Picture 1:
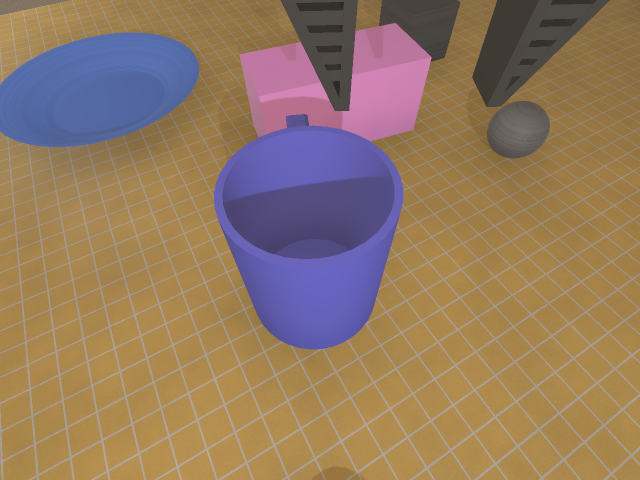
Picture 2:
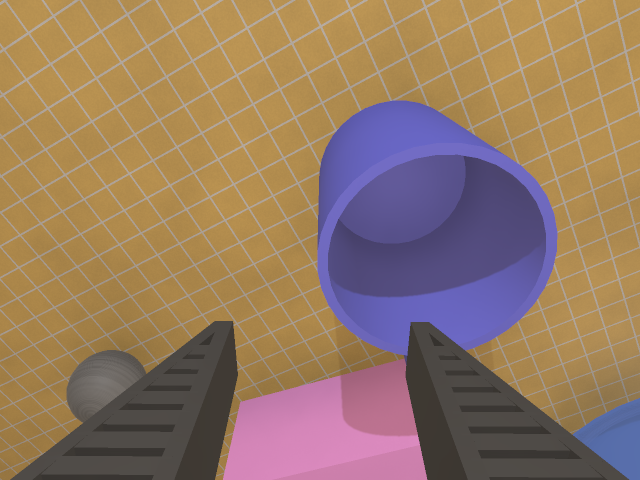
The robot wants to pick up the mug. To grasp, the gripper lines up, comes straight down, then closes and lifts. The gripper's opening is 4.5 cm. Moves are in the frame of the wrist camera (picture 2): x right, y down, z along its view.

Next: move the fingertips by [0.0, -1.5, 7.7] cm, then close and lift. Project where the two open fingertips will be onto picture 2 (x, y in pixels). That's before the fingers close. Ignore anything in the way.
[268, 271] and [372, 272]

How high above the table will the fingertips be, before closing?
5.3 cm

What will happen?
A finger hits the mug on the way in.

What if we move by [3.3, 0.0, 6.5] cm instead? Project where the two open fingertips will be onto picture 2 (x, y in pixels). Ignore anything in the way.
[345, 310] and [456, 310]

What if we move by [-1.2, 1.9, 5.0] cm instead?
[228, 368] and [348, 369]

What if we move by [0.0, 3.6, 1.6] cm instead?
[245, 456] and [397, 457]
